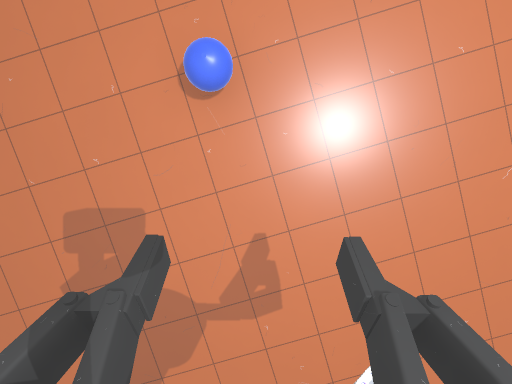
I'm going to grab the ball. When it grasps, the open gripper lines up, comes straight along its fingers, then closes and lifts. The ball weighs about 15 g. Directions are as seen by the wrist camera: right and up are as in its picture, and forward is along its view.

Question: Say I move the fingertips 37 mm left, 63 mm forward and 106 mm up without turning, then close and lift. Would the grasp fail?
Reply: Yes

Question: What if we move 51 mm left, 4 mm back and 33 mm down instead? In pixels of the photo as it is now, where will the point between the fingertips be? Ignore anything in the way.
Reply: [146, 320]

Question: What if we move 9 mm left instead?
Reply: [234, 249]

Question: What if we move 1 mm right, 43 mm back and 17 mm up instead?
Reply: [254, 225]

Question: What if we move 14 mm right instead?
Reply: [283, 249]

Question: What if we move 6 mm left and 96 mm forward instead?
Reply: [247, 224]

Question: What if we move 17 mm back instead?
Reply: [253, 258]

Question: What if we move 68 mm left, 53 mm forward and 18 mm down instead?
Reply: [157, 258]
